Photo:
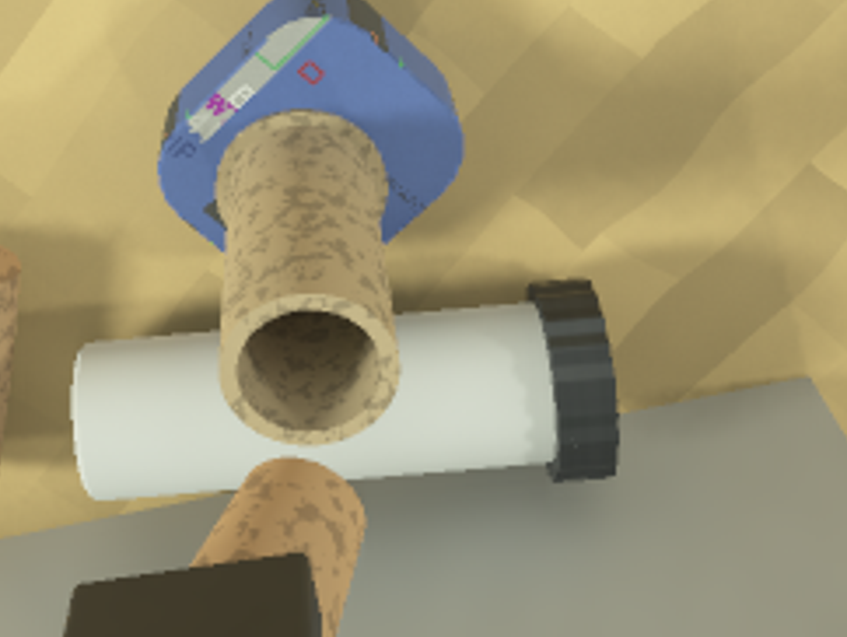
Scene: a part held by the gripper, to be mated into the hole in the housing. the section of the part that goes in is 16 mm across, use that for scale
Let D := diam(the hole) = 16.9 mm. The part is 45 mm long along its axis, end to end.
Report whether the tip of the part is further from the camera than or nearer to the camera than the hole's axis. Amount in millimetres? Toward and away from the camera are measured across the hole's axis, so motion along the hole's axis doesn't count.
0 mm
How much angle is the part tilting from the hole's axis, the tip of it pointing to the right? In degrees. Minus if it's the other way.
18
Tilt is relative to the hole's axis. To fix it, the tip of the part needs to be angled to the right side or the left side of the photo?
It needs to be angled to the left side.
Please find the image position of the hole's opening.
[309, 371]
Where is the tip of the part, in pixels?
[302, 510]
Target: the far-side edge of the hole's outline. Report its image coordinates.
[311, 431]
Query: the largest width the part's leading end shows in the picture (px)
131
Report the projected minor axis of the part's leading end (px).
97
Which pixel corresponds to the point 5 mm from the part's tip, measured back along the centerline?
[287, 543]
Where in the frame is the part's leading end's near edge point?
[300, 458]
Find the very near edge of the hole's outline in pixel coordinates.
[307, 309]
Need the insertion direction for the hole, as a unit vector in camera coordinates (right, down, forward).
[0.01, -0.42, 0.91]
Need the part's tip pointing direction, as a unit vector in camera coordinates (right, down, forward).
[0.31, -0.41, 0.86]
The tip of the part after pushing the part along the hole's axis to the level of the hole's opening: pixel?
[298, 373]
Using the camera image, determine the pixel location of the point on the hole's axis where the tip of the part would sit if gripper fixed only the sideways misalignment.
[314, 508]
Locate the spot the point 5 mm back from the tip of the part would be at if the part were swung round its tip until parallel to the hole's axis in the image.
[303, 544]
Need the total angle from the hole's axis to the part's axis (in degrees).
18
